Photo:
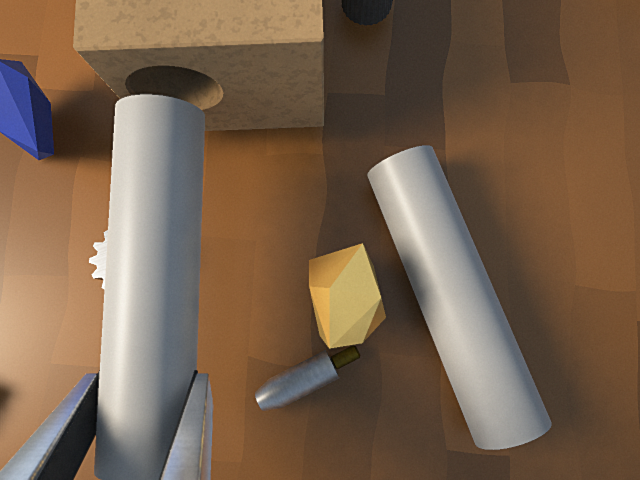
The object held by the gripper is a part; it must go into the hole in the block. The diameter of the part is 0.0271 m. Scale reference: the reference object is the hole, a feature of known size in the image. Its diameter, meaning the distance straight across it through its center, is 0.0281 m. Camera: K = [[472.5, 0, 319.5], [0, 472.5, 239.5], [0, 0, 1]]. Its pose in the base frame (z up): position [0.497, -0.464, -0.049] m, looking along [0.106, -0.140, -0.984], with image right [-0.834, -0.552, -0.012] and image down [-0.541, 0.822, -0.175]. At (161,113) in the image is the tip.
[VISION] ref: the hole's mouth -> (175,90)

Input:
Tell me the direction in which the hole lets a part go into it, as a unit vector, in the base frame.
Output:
[0.58, -0.81, 0.00]
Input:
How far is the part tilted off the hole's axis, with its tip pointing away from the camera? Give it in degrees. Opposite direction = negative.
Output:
-3
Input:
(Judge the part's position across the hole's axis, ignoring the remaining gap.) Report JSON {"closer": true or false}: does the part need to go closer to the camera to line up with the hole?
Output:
{"closer": true}
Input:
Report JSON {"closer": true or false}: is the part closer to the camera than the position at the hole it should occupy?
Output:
{"closer": false}
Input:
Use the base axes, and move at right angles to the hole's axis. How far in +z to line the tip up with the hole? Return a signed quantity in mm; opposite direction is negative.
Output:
1
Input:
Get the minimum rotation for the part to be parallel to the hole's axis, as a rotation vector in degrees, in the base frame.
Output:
[2, 2, 2]
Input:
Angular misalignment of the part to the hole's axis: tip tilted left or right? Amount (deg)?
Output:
Right, 1°
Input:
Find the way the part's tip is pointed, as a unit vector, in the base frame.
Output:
[0.55, -0.83, 0.05]
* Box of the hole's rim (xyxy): [128, 67, 220, 110]
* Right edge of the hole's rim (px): (220,95)
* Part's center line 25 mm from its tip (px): (158,189)
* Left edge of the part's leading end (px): (115,107)
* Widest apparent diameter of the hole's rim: 92 px
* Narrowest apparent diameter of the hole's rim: 42 px
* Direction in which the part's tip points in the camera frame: [0.00, -0.99, 0.13]
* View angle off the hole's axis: 63°
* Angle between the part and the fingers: 54°
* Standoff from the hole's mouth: 7 mm
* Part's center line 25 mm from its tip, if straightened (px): (159,188)
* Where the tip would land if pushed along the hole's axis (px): (162,92)
